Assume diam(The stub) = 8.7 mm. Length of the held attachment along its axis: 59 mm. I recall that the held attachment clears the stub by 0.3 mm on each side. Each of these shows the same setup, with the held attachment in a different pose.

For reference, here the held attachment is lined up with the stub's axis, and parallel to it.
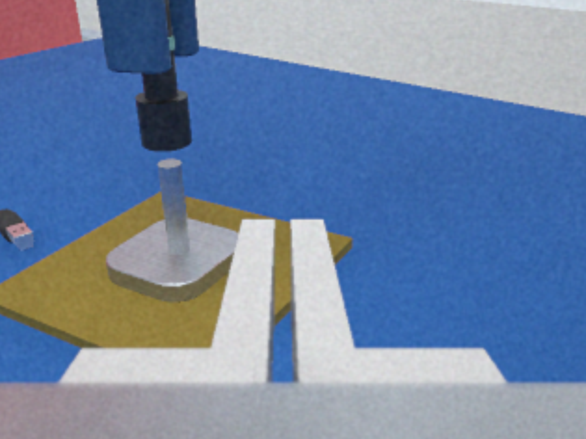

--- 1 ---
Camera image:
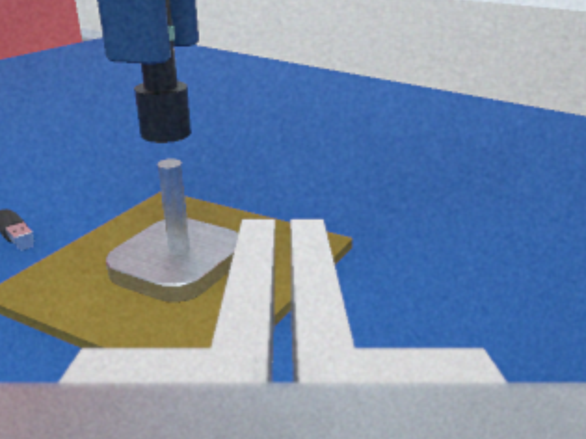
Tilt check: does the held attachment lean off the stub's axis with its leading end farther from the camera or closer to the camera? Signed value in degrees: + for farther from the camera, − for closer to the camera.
0
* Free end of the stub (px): (169, 163)
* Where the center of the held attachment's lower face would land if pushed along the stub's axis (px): (169, 163)
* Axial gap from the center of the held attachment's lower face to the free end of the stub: 11.1 mm

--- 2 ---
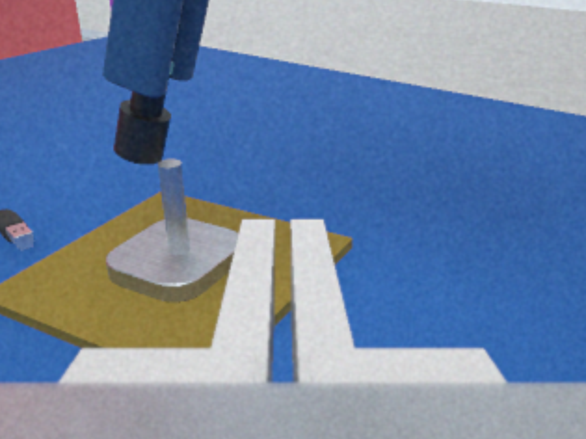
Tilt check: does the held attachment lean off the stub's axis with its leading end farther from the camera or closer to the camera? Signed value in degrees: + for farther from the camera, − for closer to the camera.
7
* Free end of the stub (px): (169, 163)
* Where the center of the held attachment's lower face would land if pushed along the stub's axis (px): (139, 160)
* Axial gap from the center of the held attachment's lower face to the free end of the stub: 2.8 mm

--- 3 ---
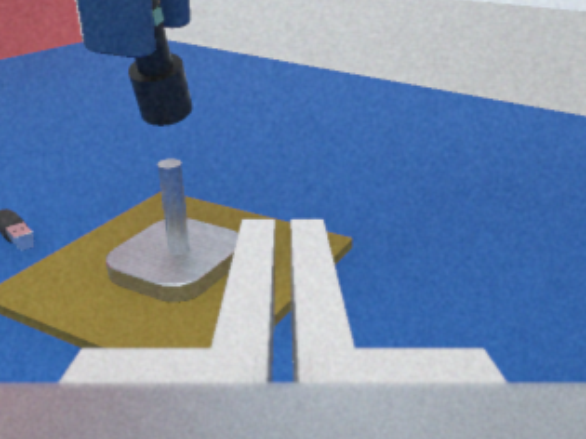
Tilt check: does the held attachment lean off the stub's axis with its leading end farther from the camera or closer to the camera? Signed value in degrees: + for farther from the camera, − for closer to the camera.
15
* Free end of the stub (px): (169, 163)
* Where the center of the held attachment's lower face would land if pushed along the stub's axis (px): (173, 166)
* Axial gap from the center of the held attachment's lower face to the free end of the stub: 20.8 mm

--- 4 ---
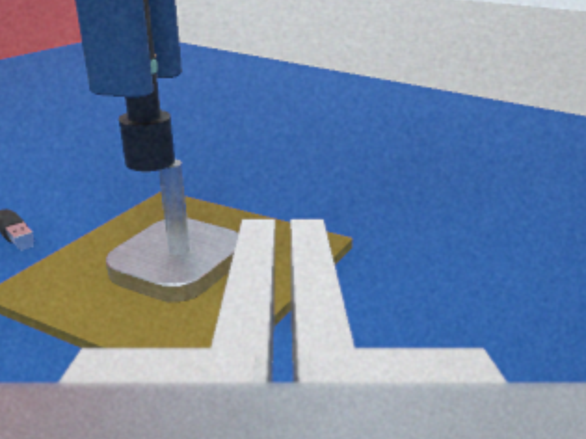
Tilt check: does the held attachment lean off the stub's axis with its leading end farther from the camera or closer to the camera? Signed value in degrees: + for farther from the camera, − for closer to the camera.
0
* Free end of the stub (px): (169, 163)
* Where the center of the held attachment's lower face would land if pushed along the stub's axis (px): (150, 164)
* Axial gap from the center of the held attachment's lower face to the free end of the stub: 0.8 mm

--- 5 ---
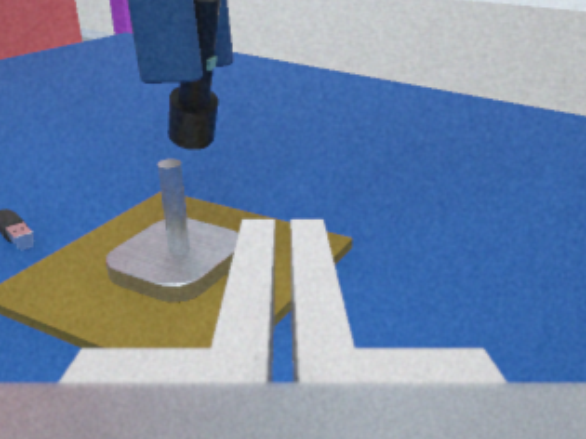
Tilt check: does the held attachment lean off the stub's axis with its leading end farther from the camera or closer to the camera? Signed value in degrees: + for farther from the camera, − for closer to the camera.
20
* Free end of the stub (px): (169, 163)
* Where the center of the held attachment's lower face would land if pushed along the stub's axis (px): (191, 143)
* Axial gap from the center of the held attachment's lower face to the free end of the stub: 3.4 mm
